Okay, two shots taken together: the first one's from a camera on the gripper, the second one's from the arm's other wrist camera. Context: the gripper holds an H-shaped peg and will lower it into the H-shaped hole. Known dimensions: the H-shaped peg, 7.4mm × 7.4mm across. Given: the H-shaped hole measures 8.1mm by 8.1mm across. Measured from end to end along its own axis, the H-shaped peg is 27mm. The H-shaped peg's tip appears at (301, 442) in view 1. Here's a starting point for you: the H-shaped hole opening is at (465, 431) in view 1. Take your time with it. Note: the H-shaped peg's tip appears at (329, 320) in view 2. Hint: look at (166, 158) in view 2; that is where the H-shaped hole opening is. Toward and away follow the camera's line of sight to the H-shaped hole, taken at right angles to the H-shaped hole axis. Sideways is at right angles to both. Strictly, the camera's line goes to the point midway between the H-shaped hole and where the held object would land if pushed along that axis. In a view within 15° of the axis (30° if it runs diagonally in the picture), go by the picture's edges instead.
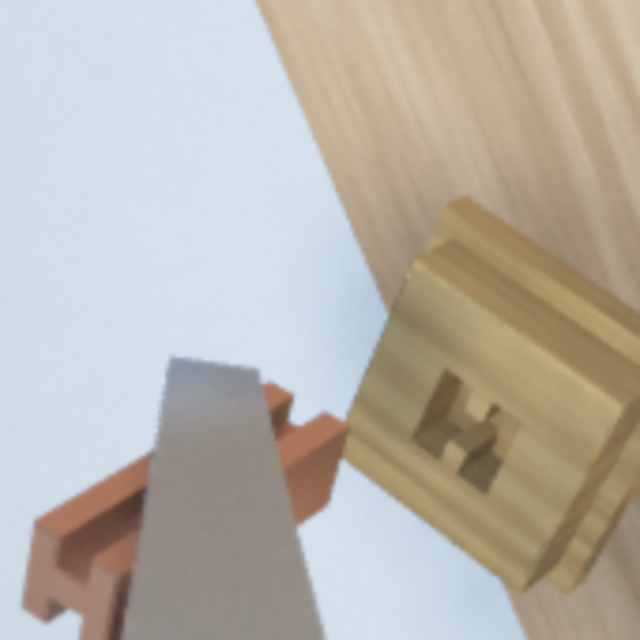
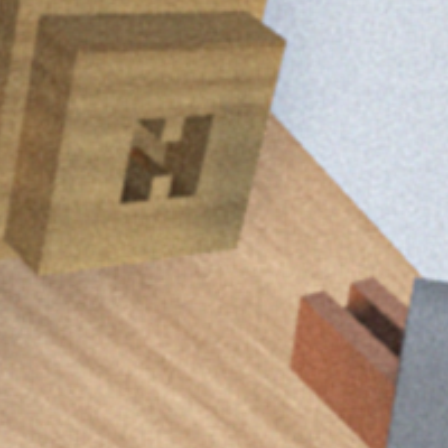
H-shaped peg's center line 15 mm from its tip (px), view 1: (181, 519)
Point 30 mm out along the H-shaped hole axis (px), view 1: (245, 575)
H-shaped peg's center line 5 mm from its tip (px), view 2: (363, 353)
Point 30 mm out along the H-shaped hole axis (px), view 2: (377, 338)
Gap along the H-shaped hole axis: 20.3 mm
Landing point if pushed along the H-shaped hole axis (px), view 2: (196, 205)
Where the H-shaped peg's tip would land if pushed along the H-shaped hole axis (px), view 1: (446, 356)
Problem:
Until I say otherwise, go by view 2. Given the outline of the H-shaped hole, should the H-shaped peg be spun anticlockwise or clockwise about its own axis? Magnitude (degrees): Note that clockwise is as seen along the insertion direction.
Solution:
8° clockwise
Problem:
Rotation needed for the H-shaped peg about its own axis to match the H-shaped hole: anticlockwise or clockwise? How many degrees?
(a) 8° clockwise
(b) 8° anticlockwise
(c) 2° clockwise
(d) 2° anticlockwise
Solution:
a
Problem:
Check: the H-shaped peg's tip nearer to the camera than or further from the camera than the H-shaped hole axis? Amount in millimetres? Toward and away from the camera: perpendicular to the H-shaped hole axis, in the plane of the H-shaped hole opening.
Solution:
6.5 mm further
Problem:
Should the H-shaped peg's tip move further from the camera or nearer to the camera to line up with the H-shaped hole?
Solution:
Nearer
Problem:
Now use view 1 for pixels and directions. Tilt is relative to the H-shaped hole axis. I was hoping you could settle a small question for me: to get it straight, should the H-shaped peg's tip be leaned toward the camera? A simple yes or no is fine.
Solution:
Yes
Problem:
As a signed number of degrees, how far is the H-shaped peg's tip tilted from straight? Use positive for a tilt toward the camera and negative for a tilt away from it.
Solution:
-2°
